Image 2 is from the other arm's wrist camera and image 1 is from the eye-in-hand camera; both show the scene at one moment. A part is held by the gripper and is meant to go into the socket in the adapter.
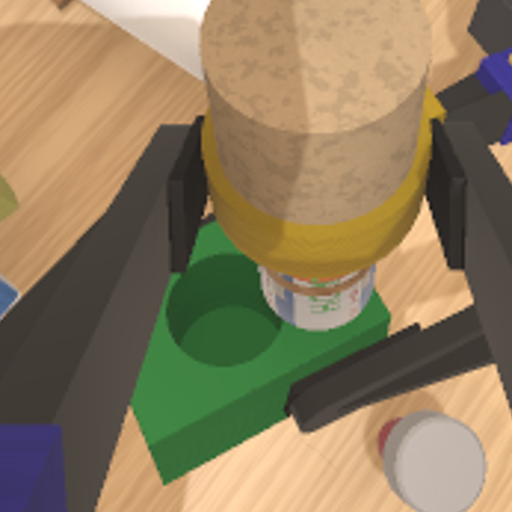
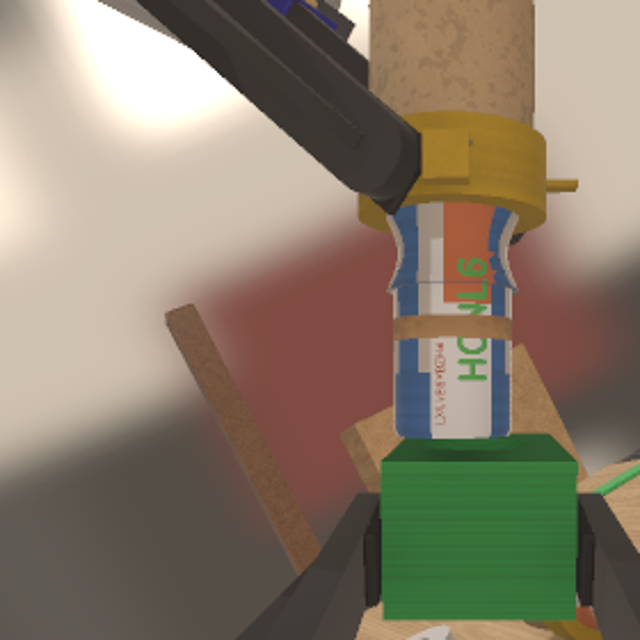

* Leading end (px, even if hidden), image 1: (317, 276)
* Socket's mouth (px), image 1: (225, 307)
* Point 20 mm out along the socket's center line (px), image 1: (220, 262)
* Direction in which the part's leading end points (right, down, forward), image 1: [0.00, 0.60, 0.80]
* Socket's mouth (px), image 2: (475, 443)
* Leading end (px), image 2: (453, 435)
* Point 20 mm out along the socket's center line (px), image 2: (475, 348)
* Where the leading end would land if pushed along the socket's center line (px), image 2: (453, 454)
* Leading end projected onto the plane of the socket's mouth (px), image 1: (317, 284)

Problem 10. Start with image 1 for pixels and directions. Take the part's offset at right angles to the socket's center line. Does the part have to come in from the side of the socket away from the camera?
Yes

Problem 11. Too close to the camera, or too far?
Too far.

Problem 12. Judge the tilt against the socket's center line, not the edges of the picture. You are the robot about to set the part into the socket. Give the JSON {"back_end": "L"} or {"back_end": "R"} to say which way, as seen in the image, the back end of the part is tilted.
{"back_end": "L"}

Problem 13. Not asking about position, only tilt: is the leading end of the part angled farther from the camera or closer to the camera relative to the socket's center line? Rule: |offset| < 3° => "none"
none

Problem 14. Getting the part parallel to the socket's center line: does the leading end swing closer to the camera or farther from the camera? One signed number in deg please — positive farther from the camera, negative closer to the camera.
-1.1

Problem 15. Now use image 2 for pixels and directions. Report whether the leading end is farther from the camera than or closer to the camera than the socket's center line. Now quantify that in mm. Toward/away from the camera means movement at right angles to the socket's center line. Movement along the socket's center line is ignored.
Closer, 18 mm

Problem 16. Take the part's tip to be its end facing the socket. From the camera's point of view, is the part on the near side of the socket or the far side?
The near side.
